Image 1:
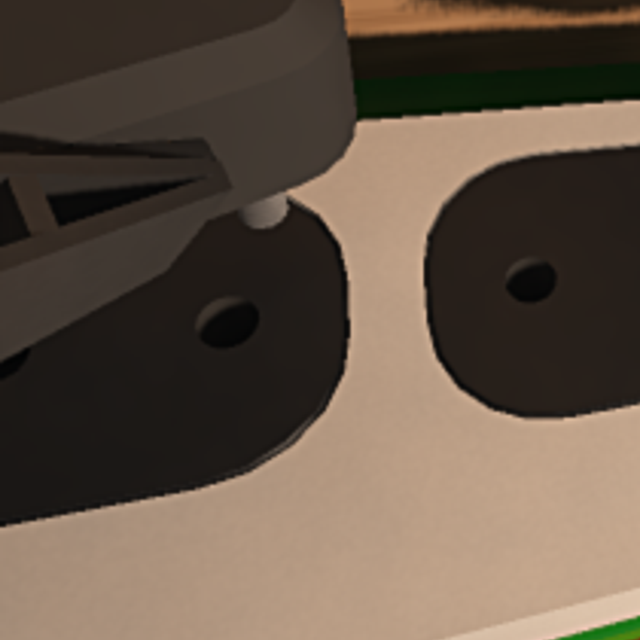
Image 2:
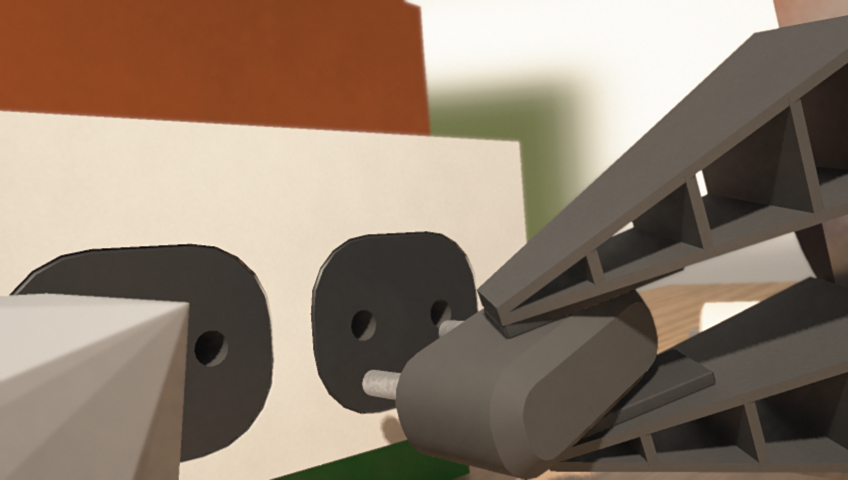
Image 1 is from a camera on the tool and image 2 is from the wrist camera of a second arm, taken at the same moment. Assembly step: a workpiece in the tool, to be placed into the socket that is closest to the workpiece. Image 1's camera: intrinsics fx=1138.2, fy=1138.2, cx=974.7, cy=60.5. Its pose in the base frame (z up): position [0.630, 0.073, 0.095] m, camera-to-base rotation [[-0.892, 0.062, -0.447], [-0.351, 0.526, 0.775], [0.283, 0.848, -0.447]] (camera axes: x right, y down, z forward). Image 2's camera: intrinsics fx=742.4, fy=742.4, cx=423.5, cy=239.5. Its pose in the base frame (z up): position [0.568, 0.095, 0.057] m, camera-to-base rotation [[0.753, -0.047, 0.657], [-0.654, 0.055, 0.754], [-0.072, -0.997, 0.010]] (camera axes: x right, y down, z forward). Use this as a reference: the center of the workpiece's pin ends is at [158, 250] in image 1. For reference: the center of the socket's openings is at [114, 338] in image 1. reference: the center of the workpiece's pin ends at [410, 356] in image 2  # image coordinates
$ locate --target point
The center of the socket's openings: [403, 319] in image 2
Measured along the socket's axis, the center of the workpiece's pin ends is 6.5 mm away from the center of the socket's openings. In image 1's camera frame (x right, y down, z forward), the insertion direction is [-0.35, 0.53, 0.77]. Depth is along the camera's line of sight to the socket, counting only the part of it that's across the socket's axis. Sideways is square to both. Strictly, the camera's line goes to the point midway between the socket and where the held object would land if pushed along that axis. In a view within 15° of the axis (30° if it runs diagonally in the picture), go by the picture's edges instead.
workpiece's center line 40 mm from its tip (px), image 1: [50, 30]
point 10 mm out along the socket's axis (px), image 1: [89, 301]
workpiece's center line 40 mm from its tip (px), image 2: [593, 374]
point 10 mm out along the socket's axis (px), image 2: [439, 320]
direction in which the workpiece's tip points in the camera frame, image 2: [-0.65, 0.05, 0.76]
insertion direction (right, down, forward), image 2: [-0.65, 0.06, 0.75]
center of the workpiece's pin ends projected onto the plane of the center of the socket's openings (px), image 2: [387, 353]
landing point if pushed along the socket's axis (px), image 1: [171, 275]
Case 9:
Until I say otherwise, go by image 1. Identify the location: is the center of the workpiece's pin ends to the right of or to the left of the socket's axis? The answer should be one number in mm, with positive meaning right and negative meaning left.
6.6
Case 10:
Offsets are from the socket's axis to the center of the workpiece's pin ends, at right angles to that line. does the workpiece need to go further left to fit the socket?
yes
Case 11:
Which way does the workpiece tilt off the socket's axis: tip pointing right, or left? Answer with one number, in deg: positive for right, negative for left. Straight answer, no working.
0
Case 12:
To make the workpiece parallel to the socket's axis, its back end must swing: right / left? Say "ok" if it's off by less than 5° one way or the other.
ok
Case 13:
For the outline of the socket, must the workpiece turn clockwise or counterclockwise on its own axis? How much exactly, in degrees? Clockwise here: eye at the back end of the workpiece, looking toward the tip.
clockwise, 20°
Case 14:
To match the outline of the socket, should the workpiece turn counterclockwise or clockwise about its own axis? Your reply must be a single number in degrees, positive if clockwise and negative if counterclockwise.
20
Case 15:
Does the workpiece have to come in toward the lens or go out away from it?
in
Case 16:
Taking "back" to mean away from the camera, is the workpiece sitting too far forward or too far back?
too far back
